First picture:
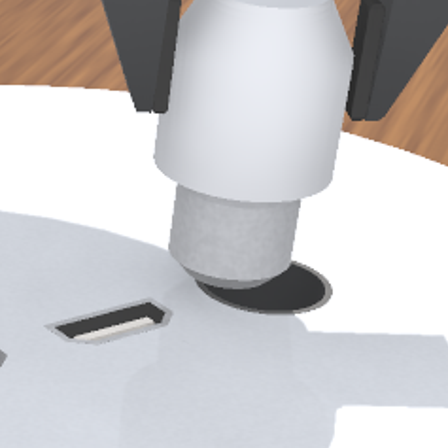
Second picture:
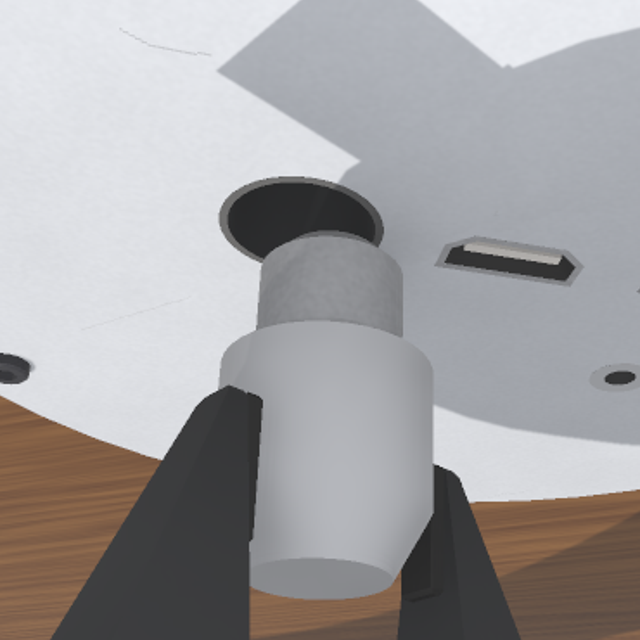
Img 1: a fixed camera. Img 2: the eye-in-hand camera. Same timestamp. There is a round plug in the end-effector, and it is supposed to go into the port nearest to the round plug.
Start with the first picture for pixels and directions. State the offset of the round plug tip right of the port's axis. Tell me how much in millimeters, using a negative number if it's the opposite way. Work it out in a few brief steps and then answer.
Tip at [226, 269], port at [263, 283]
Gap along the axis ≈ 1.5 mm
Pushed straight in, it lands at [225, 280]
Its miss has a component of 37.9 px left
Scale that way ≈ 8.04 px/mm
Offset = 37.9 / 8.04 = 4.7 mm
Answer: -4.7
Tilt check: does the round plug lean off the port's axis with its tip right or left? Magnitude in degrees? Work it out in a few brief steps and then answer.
Tip at [226, 269]
30 mm back along its center line: [262, 38]
If it were straight, that would be at [262, 38]
The difference has a component of 0.0 px left
At about 8.61 px/mm, that's 0.0 / 8.61 = 0.0 mm
Its rear end leans asin(0.0 / 30) = 0° that way
Answer: 0°
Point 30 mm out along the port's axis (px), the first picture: [300, 53]
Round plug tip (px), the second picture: [333, 259]
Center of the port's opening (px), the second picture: [302, 227]
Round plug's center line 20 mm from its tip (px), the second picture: [325, 426]
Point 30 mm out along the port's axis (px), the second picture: [286, 492]
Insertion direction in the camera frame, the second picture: [-0.01, -0.91, 0.41]
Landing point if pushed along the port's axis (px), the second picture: [333, 247]
